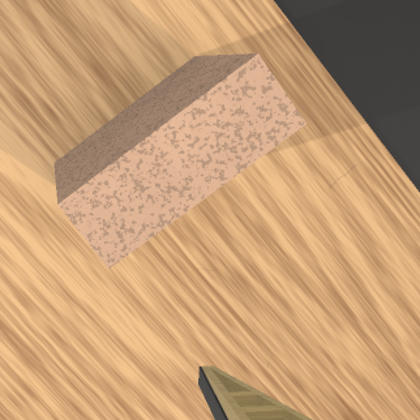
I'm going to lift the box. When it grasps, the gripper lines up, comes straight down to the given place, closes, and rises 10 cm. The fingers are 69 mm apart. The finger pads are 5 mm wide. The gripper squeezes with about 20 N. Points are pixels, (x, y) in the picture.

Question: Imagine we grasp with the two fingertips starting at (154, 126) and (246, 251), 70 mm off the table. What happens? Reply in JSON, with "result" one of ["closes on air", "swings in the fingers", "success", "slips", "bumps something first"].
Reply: {"result": "bumps something first"}
